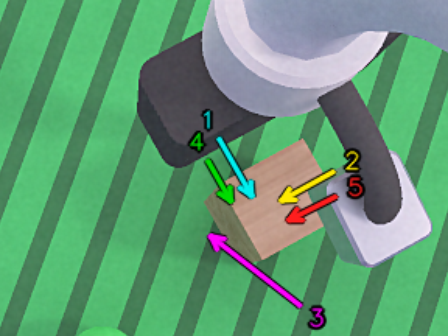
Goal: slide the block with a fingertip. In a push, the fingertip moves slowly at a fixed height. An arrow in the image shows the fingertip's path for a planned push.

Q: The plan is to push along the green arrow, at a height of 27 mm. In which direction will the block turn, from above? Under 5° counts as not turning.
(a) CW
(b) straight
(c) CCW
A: c
